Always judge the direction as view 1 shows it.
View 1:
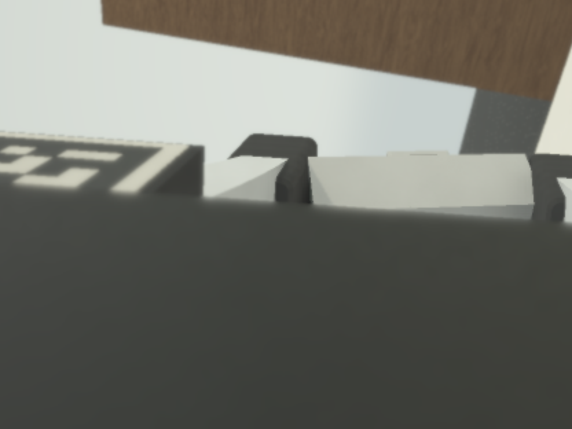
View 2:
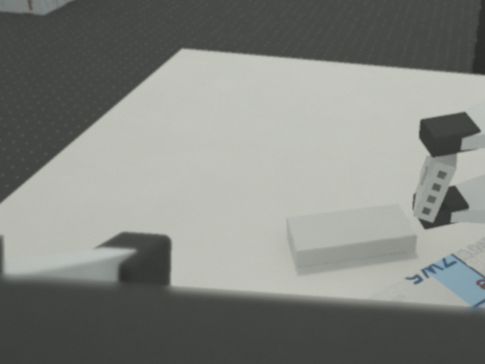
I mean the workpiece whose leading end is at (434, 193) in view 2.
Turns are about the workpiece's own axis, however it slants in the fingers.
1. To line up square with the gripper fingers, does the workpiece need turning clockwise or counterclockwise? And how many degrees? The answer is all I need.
clockwise, 13.7°
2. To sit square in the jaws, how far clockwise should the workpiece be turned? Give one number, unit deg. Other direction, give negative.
13.7
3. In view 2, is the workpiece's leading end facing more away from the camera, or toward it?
toward
